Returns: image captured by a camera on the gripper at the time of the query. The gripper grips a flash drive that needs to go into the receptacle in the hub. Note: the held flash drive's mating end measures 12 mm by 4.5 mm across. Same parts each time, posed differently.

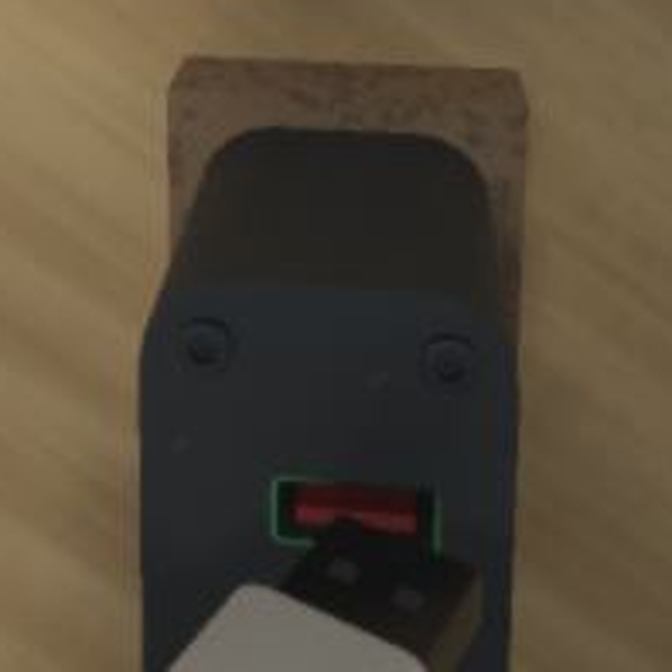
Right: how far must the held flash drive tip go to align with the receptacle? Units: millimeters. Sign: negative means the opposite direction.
-4.2
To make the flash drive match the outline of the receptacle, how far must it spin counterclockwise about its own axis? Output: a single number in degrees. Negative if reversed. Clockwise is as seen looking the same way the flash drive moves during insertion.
0
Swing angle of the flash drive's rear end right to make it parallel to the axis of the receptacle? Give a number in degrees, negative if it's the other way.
25
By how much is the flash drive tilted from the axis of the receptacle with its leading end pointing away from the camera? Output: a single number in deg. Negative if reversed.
-1
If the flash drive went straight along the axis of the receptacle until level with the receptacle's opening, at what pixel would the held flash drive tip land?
(408, 521)

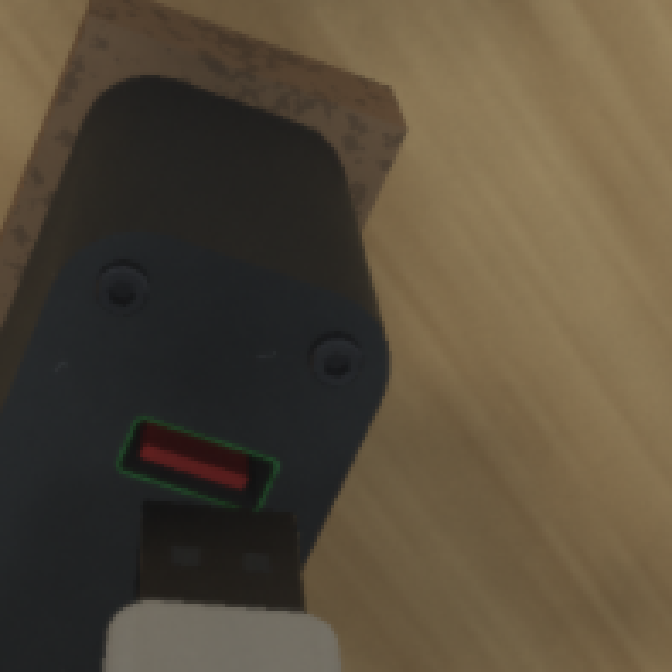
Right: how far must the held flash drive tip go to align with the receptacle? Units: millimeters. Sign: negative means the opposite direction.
-1.5
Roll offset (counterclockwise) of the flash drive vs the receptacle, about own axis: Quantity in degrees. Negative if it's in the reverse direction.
14
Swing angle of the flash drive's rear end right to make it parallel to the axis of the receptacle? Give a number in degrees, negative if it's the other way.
0
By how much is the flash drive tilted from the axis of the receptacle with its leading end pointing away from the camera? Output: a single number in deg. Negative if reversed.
0
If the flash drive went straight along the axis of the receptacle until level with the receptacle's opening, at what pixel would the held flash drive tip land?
(214, 441)

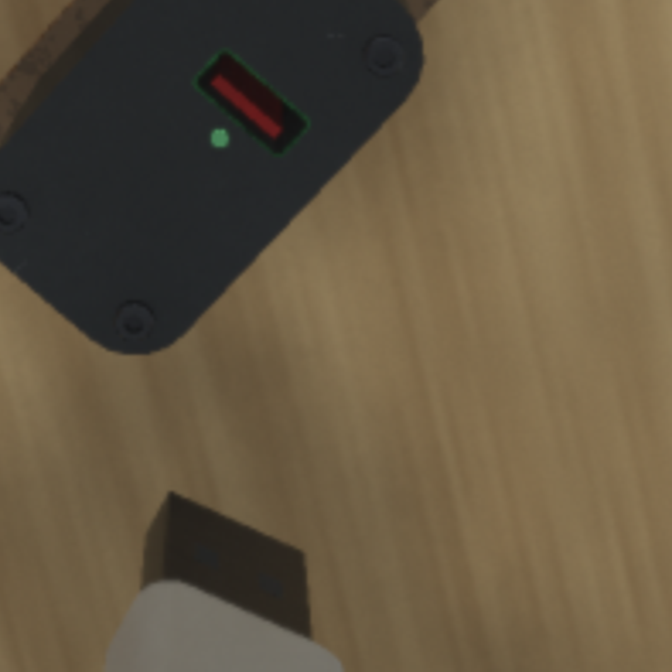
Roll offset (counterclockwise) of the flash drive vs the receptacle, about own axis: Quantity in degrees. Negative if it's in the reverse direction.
15
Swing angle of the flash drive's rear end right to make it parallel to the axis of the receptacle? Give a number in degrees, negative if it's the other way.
-2
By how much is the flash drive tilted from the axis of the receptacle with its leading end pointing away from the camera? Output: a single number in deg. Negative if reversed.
-2
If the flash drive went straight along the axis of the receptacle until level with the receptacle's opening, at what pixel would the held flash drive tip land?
(241, 276)

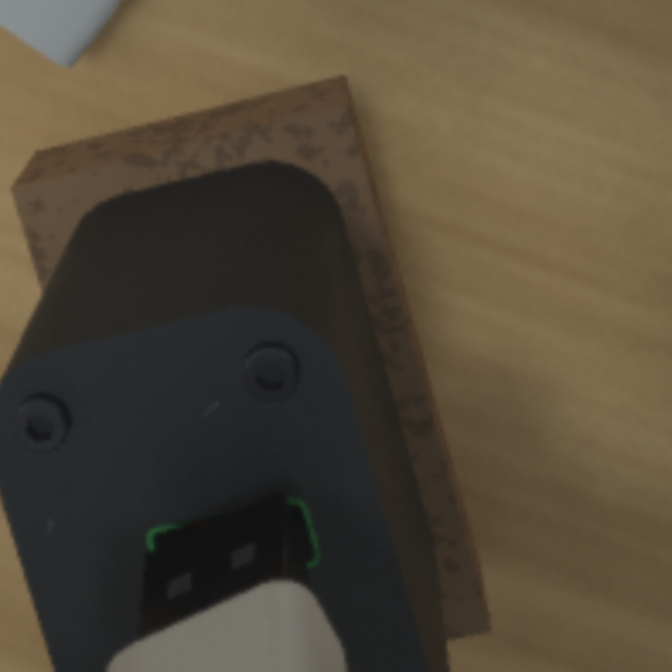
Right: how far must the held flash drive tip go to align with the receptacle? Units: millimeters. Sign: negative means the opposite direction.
0.7
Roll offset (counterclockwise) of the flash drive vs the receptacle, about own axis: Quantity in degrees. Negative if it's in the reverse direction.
11
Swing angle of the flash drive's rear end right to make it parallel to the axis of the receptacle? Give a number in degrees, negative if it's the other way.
-5
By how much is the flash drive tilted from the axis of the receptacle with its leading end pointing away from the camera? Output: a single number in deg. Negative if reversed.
-2
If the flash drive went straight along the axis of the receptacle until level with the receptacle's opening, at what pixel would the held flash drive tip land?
(228, 519)

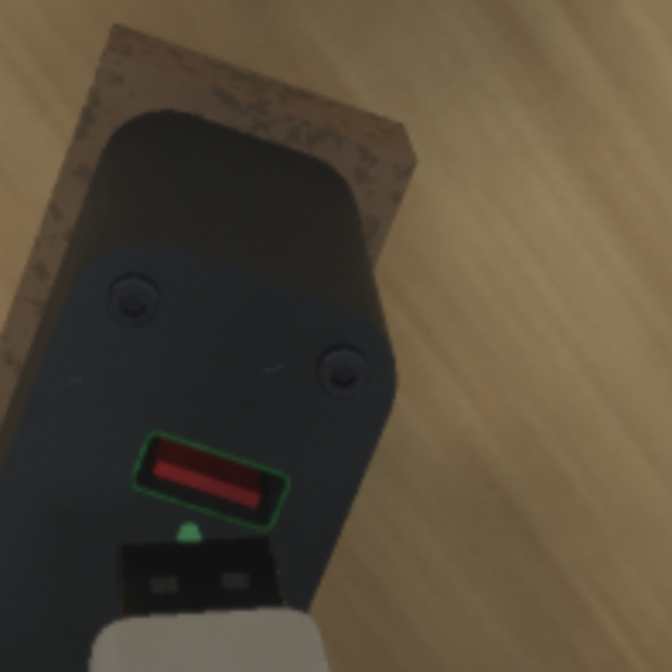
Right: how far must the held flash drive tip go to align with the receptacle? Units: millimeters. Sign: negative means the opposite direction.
1.1
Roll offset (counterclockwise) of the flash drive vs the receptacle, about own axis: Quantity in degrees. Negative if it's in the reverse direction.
20
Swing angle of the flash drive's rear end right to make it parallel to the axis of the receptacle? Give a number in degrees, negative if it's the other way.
-5
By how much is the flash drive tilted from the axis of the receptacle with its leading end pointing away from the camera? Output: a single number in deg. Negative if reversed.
6
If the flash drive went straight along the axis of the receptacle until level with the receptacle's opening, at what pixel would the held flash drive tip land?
(197, 470)

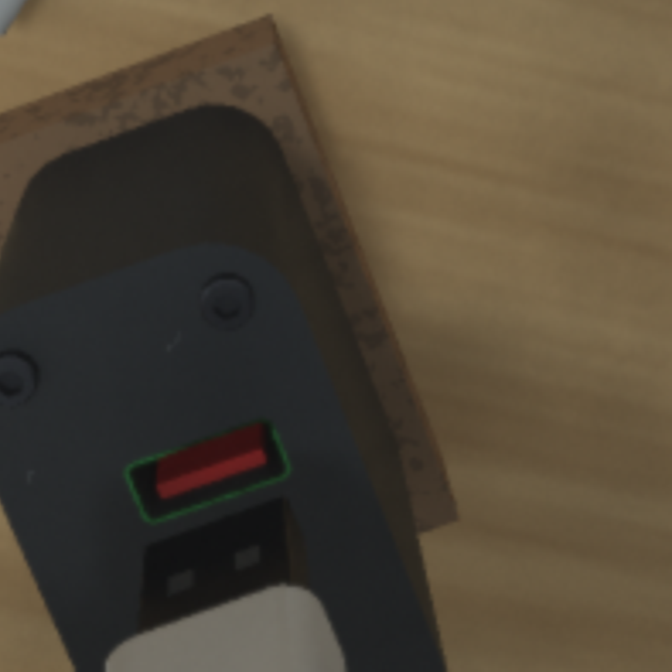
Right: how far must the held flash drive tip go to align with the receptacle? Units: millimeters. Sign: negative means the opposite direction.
-1.5
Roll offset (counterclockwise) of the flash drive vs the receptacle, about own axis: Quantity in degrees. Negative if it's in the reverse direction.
1
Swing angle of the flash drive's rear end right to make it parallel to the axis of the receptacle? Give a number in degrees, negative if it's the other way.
0
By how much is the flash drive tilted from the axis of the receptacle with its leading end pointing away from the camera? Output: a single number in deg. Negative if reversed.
0
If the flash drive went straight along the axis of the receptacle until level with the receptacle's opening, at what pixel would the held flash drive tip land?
(225, 477)

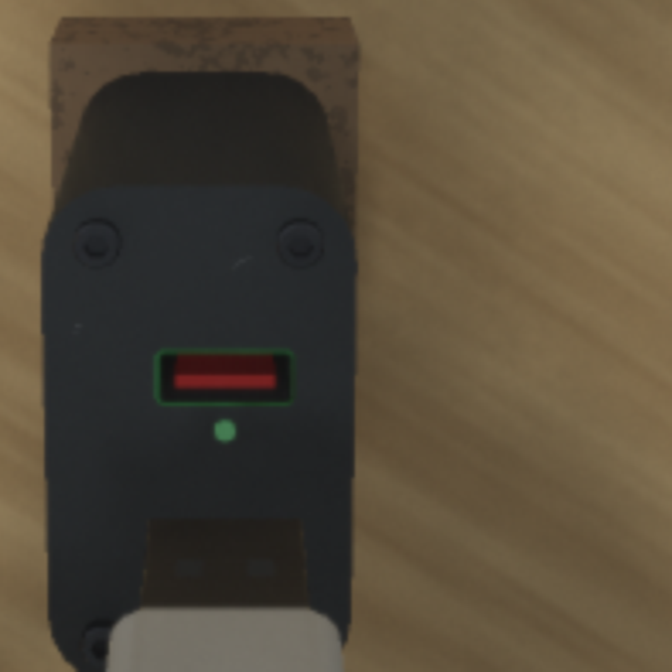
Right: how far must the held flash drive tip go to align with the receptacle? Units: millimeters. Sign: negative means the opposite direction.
0.0
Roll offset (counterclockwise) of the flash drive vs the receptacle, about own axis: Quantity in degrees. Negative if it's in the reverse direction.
0
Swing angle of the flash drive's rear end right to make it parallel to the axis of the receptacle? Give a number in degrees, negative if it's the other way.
0
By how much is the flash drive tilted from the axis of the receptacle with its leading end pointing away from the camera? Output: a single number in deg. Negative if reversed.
0
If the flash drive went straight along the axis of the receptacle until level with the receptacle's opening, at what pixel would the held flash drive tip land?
(225, 377)

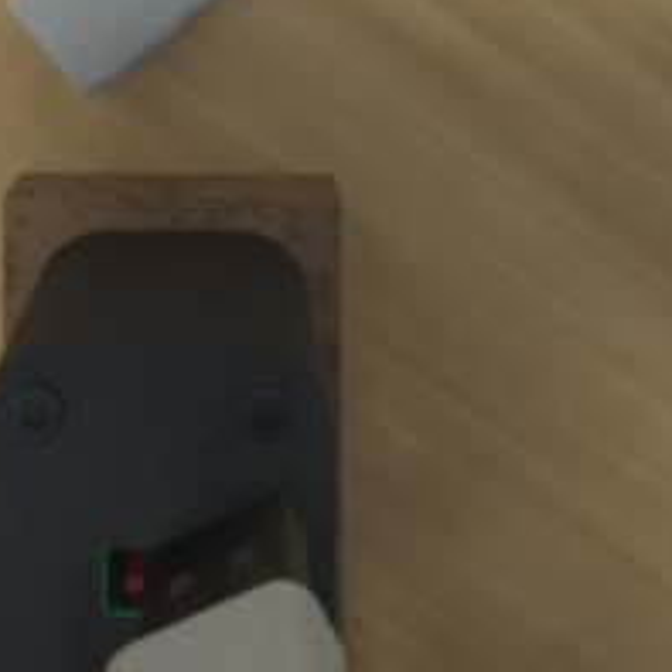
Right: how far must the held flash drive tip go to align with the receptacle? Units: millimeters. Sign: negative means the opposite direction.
-3.3
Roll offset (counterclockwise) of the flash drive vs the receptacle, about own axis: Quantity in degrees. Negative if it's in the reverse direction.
26
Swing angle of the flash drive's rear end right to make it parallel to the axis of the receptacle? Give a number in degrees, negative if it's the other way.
-1
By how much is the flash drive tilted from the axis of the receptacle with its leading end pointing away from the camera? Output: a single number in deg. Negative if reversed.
-9
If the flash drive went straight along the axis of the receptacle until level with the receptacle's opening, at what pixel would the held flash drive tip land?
(225, 503)
